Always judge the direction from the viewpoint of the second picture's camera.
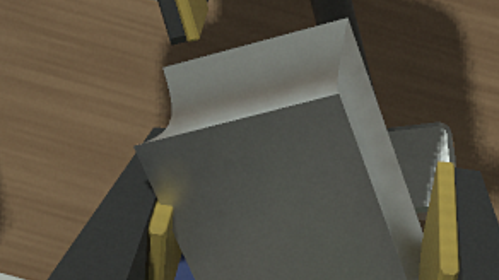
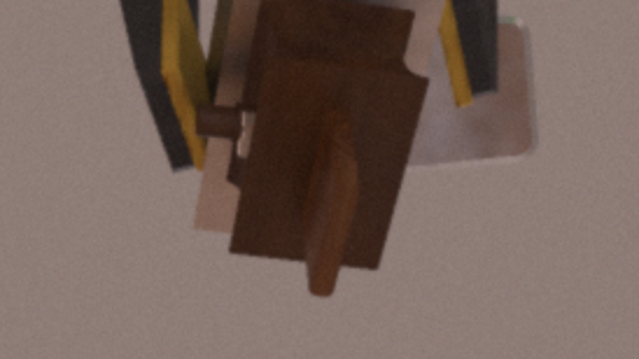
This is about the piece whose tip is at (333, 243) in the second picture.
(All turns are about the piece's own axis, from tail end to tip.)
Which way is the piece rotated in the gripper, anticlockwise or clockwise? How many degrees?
24.9° clockwise
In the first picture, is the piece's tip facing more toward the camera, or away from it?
Away
